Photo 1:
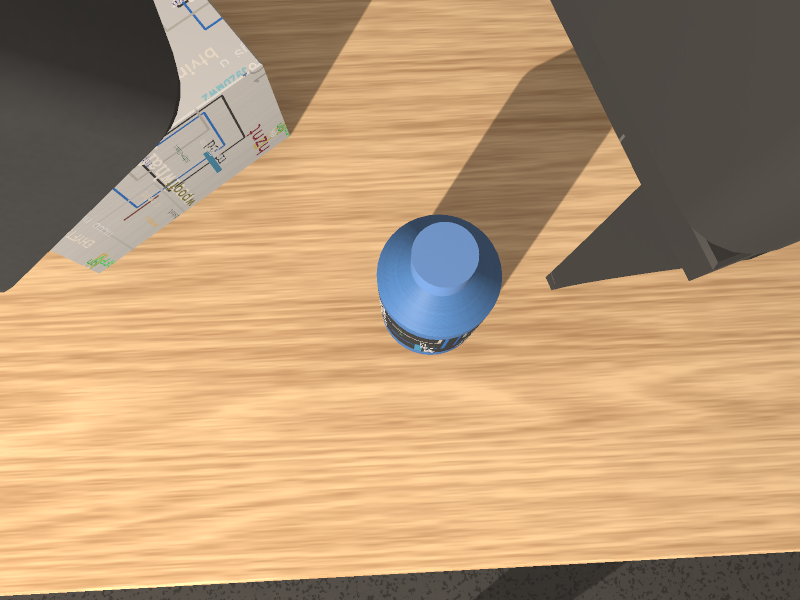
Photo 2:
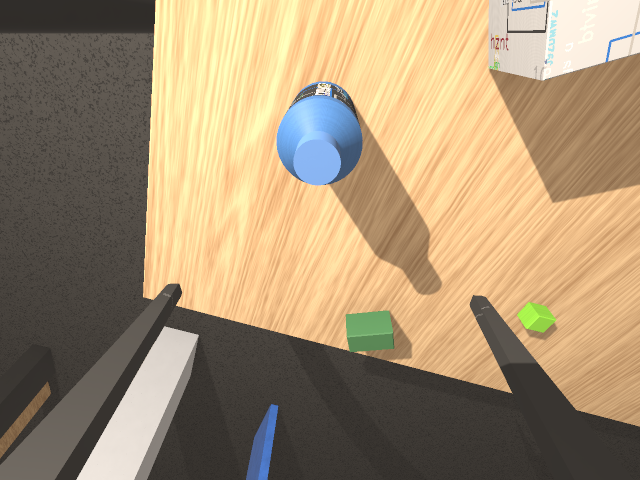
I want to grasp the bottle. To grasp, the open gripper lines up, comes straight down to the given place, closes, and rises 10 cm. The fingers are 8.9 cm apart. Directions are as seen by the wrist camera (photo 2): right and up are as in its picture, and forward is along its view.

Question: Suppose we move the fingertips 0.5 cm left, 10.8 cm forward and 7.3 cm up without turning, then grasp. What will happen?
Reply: It's held firmly, and lifts cleanly.
